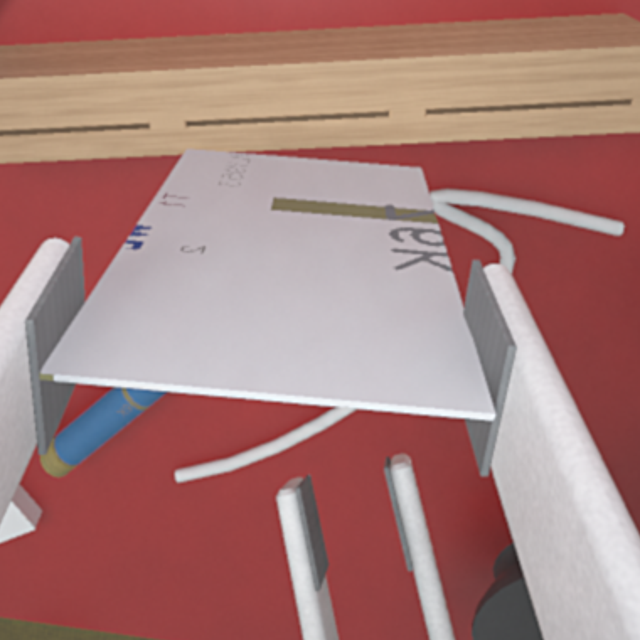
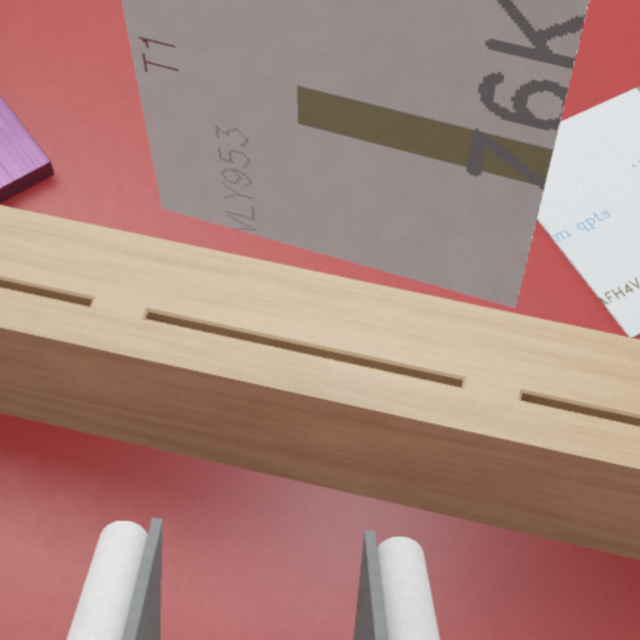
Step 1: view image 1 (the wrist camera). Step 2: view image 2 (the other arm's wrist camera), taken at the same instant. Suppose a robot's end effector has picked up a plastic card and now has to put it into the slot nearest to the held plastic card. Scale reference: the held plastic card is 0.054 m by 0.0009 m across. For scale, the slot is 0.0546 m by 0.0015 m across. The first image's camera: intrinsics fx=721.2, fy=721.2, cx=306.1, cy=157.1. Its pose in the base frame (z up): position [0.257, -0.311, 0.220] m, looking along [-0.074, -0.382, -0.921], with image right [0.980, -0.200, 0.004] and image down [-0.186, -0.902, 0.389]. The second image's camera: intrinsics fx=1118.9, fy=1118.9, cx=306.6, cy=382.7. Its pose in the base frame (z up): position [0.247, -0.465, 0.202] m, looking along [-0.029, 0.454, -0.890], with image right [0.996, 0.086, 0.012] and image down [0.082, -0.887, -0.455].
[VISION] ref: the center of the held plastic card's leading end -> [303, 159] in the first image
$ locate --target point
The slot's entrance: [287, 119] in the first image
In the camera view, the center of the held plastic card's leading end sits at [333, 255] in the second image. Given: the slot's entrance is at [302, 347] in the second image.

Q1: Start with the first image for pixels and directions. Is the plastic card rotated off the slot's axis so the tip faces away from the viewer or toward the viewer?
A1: Away

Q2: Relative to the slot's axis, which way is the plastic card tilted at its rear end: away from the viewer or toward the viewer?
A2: Toward

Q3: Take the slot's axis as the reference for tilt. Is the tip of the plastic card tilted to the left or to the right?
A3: The tip is tilted to the right.

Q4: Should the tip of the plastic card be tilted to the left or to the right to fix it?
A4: The tip should be tilted to the left.

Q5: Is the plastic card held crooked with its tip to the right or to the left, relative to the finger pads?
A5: Right

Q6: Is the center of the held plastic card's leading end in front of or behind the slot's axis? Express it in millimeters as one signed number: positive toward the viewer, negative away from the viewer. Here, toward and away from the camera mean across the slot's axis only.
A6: 0.7

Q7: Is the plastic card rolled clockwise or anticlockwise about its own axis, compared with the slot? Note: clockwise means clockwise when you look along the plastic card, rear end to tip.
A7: Clockwise

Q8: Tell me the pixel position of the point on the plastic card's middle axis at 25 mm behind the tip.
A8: [296, 201]

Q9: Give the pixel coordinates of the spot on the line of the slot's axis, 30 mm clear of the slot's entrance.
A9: [284, 164]

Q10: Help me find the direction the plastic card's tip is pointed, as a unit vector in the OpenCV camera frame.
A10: [0.05, -0.32, 0.95]

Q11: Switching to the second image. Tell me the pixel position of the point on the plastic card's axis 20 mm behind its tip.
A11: [334, 158]

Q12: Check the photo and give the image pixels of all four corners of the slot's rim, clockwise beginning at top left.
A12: [152, 311], [458, 377], [457, 385], [149, 318]

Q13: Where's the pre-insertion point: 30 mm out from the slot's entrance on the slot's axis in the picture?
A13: [304, 246]

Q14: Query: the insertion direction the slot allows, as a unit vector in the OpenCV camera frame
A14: [-0.01, 0.45, 0.89]

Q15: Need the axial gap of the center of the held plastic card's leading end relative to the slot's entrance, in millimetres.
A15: 28.9

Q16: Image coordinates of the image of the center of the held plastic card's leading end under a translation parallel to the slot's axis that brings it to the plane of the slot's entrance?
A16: [328, 351]

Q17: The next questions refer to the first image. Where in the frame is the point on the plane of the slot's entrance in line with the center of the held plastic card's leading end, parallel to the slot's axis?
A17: [303, 117]
